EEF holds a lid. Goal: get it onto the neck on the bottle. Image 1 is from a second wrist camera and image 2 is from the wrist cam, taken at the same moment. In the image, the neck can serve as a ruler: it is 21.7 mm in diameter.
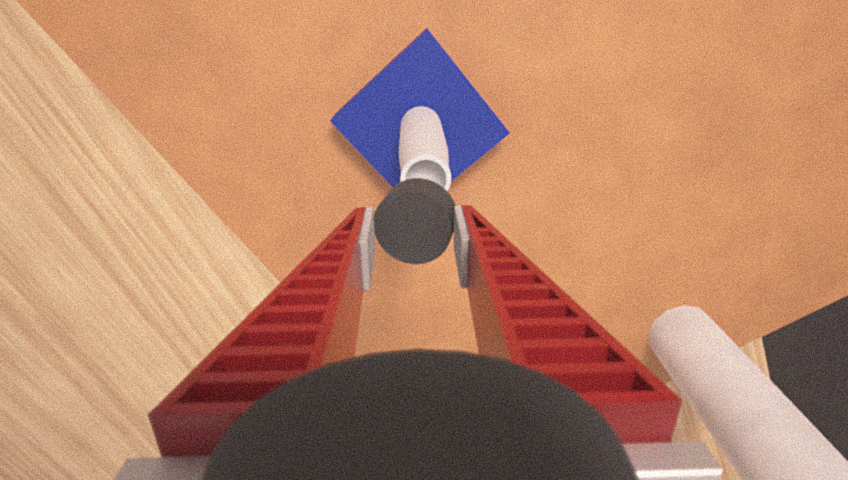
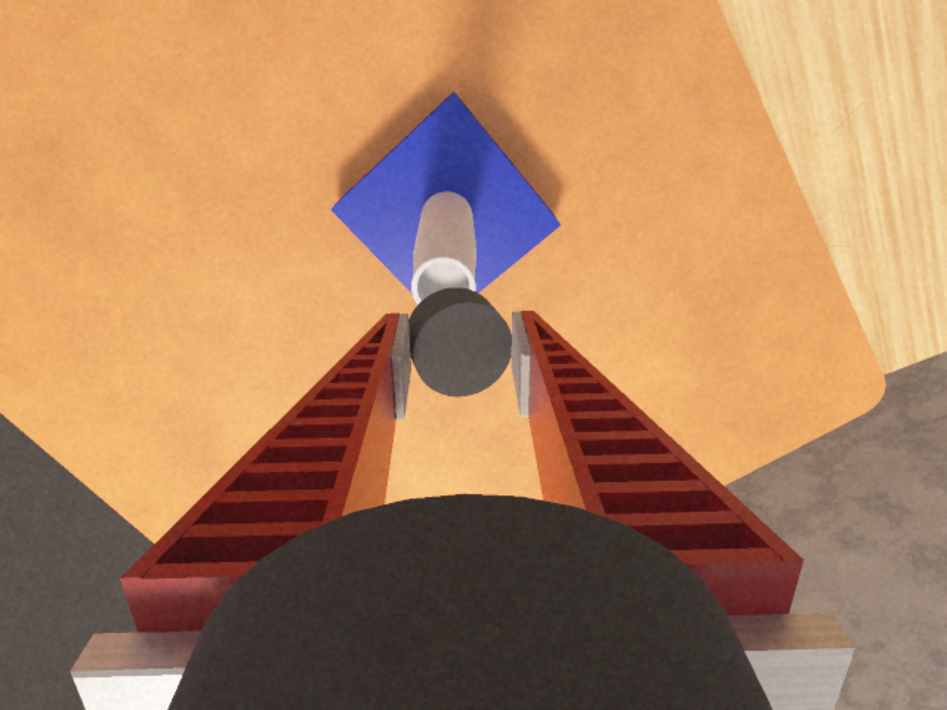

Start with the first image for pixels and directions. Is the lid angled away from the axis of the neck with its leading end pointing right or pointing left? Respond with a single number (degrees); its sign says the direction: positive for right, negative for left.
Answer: 14

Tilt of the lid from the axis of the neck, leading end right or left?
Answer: right
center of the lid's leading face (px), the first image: (420, 213)
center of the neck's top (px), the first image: (425, 179)
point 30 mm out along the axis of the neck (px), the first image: (428, 205)
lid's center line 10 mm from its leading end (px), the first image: (413, 225)
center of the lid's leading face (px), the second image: (452, 333)
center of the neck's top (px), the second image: (443, 287)
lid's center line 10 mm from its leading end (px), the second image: (461, 346)
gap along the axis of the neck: 38.5 mm
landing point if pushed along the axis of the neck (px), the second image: (452, 287)
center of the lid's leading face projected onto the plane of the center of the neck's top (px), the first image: (418, 179)
